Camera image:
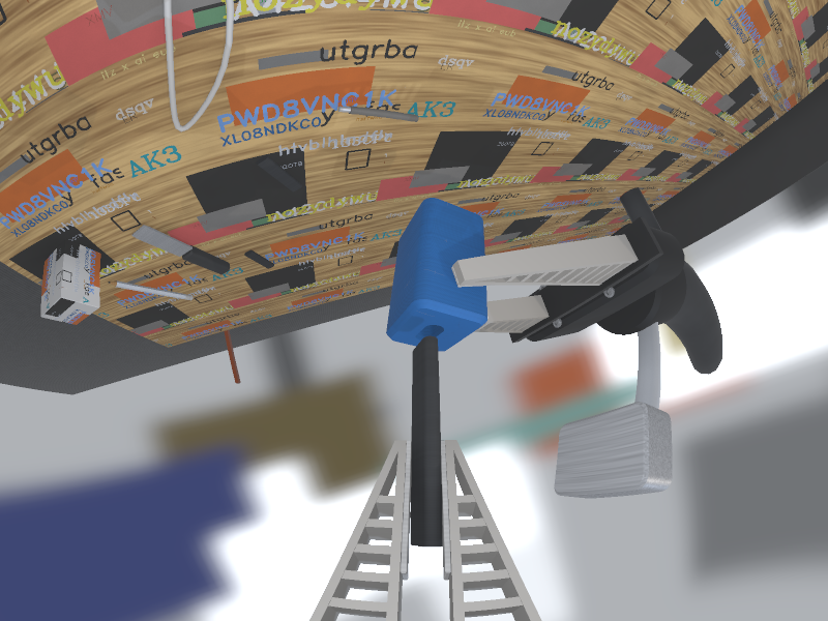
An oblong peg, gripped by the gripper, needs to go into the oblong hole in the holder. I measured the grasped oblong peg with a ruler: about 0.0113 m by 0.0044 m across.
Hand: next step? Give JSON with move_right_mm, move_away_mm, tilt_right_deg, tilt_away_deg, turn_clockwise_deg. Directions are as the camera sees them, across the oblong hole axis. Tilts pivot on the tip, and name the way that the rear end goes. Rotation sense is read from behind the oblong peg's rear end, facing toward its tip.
{"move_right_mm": 1.1, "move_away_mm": 5.9, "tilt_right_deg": -4, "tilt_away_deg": 9, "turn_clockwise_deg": 1}
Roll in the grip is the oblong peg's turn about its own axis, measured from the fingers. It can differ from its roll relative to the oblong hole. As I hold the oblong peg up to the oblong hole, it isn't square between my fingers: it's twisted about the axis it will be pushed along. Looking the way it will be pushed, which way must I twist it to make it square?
Counterclockwise
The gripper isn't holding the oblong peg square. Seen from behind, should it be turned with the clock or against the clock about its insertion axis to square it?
It should be turned against the clock.
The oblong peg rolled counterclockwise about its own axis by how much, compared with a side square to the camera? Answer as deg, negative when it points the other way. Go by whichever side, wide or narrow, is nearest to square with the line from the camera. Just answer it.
-24
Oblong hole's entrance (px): x=429, y=333
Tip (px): x=424, y=346
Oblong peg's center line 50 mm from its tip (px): x=425, y=530
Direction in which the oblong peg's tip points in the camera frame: [0.01, -0.80, 0.60]
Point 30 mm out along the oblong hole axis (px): x=422, y=430
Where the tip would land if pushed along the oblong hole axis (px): x=426, y=324
